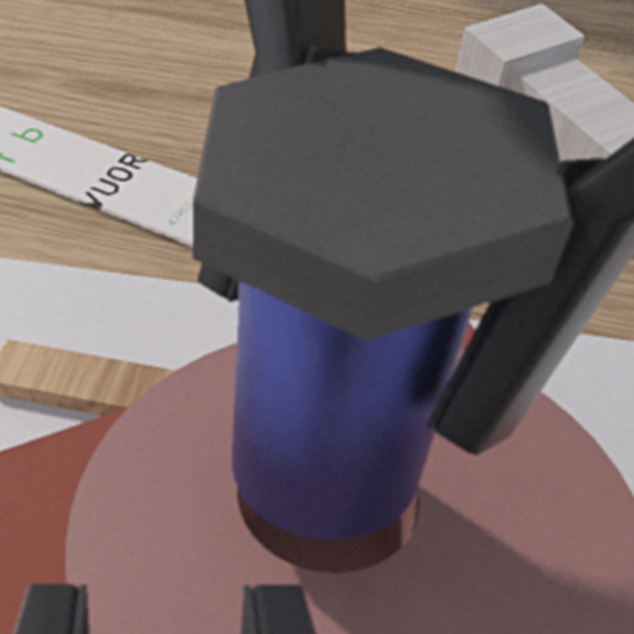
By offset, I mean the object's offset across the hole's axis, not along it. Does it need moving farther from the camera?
Yes.
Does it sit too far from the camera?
No.
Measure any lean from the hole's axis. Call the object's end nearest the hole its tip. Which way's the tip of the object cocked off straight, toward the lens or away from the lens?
Toward
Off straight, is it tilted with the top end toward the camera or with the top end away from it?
Top away
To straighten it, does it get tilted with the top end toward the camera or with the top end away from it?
Top toward
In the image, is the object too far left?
Yes
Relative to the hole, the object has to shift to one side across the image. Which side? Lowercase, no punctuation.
right
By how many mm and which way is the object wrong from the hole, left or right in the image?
1.2 mm left
